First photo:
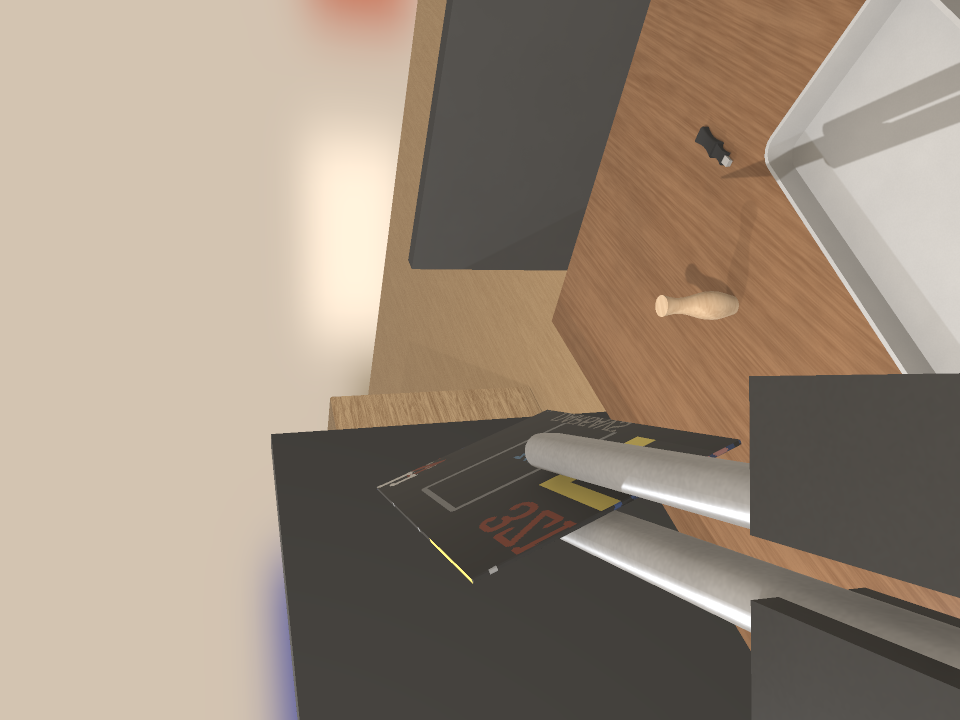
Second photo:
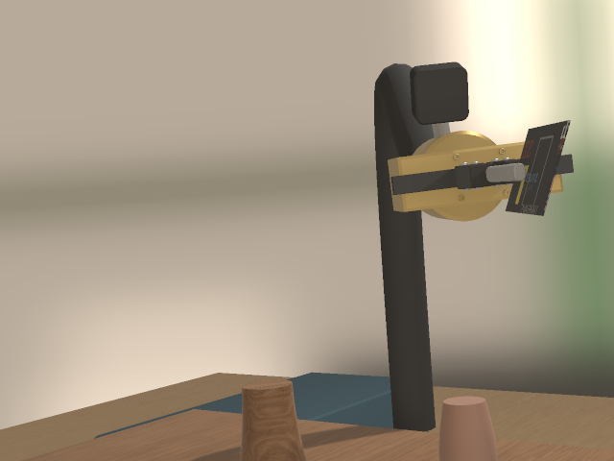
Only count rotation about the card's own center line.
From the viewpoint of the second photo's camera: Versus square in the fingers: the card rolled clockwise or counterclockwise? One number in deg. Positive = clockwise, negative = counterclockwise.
23

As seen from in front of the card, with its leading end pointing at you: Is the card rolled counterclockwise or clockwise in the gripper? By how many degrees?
23° clockwise

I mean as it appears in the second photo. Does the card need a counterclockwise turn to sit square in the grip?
yes
